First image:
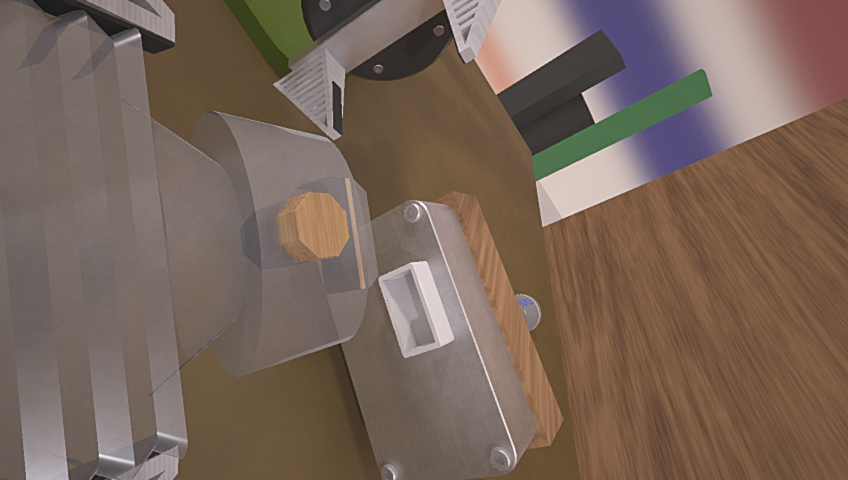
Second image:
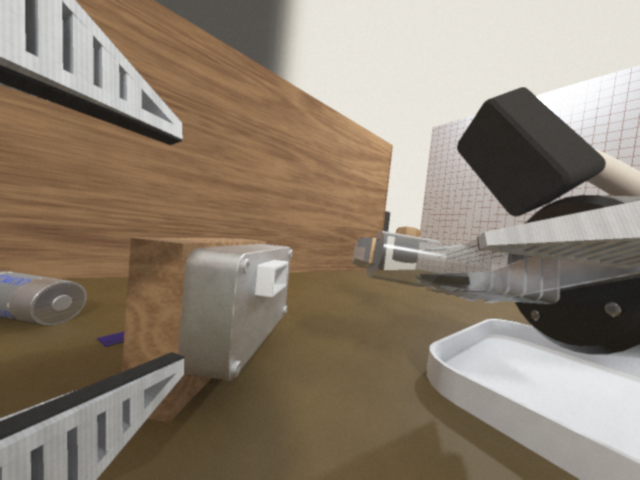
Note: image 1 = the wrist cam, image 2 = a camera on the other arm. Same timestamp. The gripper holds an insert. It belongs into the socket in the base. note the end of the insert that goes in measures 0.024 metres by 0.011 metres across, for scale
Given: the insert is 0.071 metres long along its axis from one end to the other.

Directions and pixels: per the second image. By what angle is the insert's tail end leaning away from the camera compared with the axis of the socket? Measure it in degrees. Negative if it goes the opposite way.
1

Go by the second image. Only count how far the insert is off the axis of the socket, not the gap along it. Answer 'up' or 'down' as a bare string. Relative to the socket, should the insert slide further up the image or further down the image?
down

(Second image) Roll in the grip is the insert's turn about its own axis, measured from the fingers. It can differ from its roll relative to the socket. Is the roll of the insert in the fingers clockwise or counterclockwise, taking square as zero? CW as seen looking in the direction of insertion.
Counterclockwise

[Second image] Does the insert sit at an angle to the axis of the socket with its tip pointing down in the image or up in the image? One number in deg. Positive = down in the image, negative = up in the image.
-4

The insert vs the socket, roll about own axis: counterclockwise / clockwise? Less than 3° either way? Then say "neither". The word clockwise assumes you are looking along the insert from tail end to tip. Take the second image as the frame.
Clockwise

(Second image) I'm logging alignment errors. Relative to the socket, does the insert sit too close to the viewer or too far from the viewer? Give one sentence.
It sits too close to the viewer.

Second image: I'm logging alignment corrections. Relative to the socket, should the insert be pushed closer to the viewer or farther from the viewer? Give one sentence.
It should be pushed farther from the viewer.
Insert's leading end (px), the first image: (358, 236)
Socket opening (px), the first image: (407, 310)
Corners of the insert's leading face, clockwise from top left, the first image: (339, 200), (366, 191), (378, 275), (350, 279)
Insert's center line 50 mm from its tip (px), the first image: (93, 247)
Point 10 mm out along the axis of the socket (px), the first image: (390, 315)
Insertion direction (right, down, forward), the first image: [0.50, -0.01, 0.86]
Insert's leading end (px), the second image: (354, 251)
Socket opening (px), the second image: (281, 277)
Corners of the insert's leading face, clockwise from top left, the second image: (358, 238), (355, 258), (351, 263), (354, 246)
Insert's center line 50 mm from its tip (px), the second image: (459, 270)
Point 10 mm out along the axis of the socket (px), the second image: (297, 279)
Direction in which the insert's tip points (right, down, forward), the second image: [-0.98, -0.18, 0.07]
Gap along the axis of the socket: 40.1 mm
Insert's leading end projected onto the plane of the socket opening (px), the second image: (274, 243)
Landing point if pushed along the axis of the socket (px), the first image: (439, 236)

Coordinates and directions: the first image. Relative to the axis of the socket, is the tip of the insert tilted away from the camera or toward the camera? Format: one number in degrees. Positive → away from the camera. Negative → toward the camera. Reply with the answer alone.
-4

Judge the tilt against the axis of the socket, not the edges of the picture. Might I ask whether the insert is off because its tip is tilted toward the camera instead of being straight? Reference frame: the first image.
Yes
